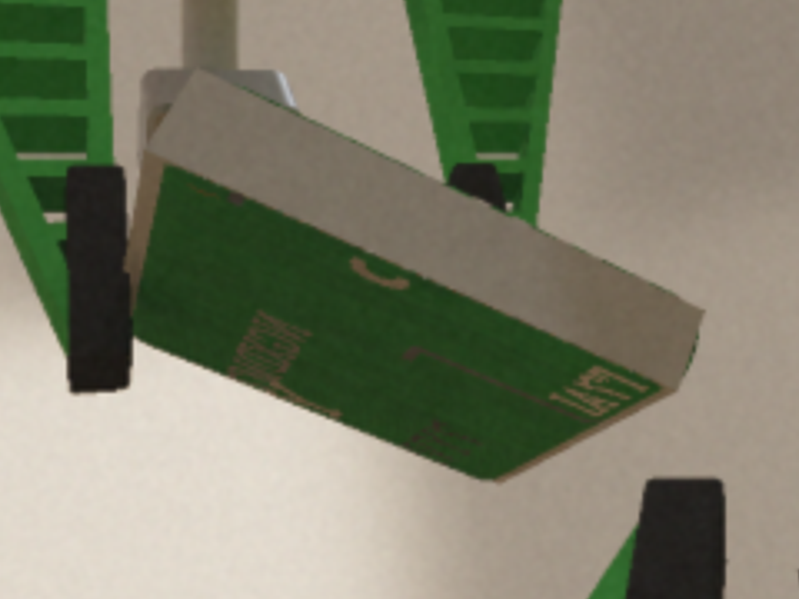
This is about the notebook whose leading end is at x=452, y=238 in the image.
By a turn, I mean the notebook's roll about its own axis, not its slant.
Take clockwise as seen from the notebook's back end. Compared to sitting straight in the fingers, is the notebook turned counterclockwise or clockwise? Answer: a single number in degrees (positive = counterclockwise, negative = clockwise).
29.1

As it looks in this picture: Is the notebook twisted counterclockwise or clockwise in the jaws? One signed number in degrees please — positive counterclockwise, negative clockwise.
-29.1

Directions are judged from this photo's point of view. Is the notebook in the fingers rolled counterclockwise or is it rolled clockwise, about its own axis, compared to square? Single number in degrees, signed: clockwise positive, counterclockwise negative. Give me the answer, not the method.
29.1
